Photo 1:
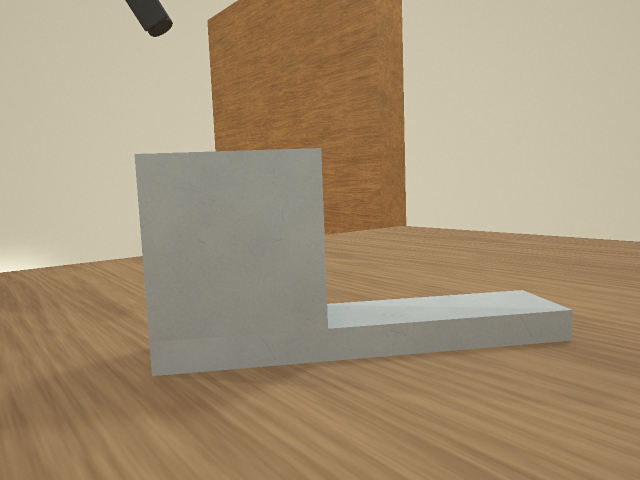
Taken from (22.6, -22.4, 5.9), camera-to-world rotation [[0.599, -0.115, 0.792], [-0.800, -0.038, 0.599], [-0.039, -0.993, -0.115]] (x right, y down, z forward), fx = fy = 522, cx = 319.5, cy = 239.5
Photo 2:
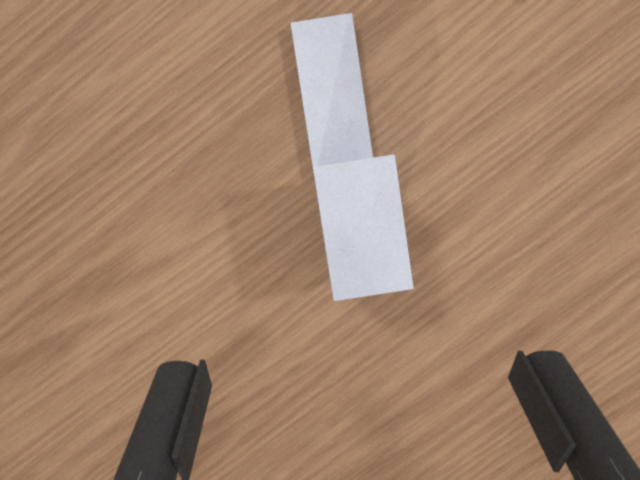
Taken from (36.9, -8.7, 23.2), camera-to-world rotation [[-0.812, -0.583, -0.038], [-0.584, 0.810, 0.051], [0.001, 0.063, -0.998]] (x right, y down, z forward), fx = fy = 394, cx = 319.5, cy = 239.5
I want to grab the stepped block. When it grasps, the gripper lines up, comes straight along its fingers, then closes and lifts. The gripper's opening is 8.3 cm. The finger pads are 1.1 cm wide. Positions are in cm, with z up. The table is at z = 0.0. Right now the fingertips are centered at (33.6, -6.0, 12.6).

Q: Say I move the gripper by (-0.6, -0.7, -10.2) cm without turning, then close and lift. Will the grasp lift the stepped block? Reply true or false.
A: false
